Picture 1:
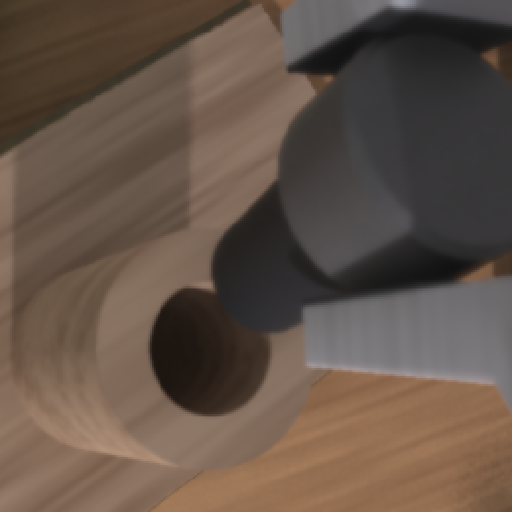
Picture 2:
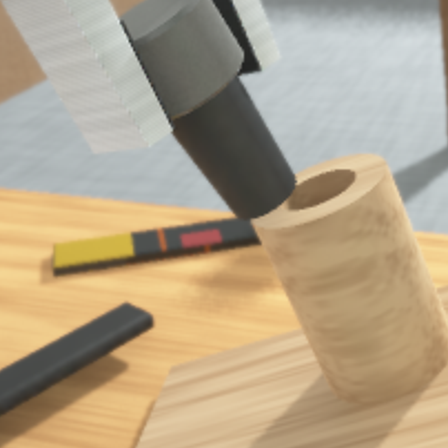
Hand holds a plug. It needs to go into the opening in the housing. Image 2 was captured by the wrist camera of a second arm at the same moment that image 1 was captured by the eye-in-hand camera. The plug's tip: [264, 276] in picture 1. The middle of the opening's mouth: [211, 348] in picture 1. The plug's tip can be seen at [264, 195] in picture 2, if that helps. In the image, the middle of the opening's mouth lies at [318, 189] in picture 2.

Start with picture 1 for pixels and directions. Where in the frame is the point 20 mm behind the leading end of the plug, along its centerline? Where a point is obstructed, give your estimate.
[340, 221]
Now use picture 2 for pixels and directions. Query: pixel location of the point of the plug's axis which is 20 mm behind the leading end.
[213, 117]
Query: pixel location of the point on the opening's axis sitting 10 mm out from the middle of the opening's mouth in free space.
[299, 146]
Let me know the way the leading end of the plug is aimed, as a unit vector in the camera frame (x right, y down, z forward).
[0.43, 0.73, 0.54]
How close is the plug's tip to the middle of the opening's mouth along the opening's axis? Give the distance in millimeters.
3.9 mm
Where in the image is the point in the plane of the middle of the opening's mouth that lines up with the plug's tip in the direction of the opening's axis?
[272, 211]
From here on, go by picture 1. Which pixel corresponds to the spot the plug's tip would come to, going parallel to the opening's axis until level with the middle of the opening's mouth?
[250, 279]
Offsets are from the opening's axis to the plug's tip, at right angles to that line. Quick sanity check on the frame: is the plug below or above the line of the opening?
Above
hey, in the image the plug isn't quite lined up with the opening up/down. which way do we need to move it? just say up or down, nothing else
down
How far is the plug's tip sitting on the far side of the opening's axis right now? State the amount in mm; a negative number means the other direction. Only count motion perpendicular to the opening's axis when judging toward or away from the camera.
7.0
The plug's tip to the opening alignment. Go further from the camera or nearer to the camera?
Nearer
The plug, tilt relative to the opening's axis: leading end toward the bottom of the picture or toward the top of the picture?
Down
